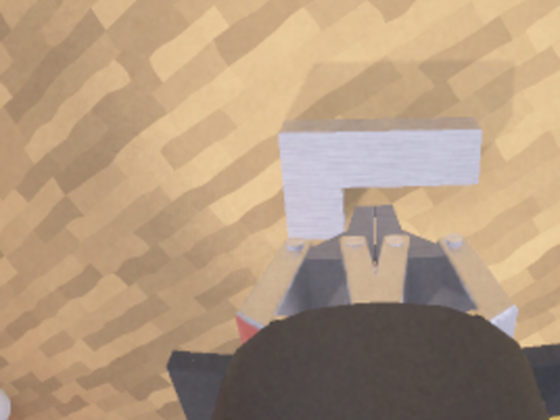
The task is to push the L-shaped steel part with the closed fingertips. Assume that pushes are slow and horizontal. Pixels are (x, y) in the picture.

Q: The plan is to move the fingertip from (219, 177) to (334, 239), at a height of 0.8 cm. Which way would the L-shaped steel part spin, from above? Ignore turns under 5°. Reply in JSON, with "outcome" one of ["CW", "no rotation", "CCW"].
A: {"outcome": "CCW"}
